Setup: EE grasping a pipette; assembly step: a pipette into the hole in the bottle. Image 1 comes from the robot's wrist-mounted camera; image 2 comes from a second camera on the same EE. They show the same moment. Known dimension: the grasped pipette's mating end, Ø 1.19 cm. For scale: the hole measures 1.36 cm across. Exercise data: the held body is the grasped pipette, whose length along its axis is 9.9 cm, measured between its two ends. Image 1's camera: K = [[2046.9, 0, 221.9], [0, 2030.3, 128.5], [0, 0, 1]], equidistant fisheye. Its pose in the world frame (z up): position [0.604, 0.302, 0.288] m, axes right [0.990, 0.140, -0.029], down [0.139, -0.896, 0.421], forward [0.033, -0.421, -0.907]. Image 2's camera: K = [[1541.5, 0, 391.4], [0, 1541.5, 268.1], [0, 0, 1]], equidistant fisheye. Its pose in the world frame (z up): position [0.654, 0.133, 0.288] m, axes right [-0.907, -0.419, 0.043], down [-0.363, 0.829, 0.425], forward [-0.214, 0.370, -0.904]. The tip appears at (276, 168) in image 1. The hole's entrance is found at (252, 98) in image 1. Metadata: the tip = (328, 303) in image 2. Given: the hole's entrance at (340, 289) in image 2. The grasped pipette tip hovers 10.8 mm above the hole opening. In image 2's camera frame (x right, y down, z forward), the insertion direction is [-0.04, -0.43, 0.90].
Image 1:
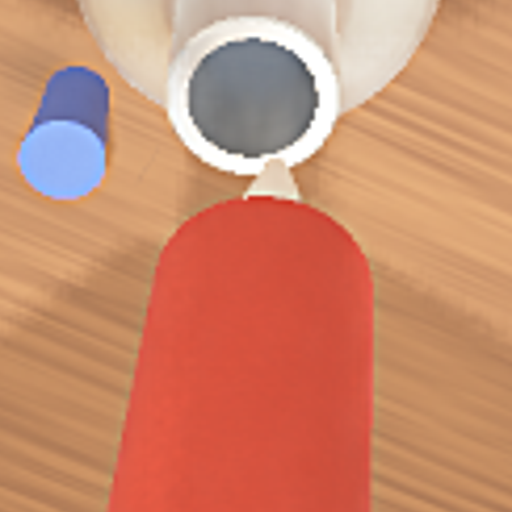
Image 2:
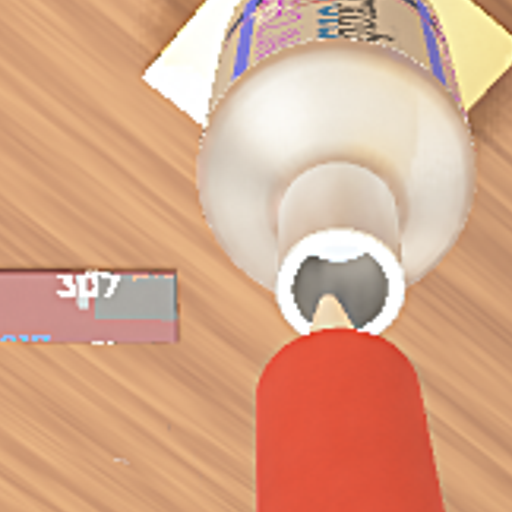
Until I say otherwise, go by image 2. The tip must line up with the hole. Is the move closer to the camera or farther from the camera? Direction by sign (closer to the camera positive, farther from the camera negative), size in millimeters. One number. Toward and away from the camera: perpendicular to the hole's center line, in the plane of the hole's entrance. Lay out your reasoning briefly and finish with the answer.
Image 2: tip at (328, 303), hole at (340, 289)
Image 1: tip at (276, 168), hole at (252, 98)
Let g be the gap along the axis, d the offset away from image 2's camera, and s the offset to the right in image 2
s ≈ -1.6 mm
In image 2 it looks 1.8 mm out along the axis: 0.44 g + 0.9 d + 0.01 s = 1.8
In image 1 it looks 6.8 mm out along the axis: 0.41 g - 0.87 d + 0.29 s = 6.8
Solving: g = 10.8 mm, d = -3.3 mm
Answer: -3.3

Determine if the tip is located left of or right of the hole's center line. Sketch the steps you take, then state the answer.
Tip at (328, 303), hole at (340, 289)
Gap along the axis ≈ 10.8 mm
Pushed straight in, it lands at (328, 268)
Its miss has a component of 11.8 px left
Scale that way ≈ 7.28 px/mm
Offset = 11.8 / 7.28 = 1.6 mm
Answer: left

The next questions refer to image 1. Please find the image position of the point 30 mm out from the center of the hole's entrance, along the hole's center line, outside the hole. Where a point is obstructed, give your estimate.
(247, 234)

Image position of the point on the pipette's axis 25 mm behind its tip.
(263, 293)

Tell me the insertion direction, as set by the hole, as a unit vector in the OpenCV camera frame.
[0.03, -0.42, 0.91]

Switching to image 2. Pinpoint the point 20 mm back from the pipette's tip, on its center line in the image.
(336, 379)

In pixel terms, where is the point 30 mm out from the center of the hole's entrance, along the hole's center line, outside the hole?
(343, 398)

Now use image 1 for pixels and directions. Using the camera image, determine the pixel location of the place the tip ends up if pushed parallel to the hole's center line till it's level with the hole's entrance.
(276, 122)

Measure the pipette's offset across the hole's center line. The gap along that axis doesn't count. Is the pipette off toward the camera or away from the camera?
away from the camera

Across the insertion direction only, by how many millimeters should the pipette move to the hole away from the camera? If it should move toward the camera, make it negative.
-2.6 mm
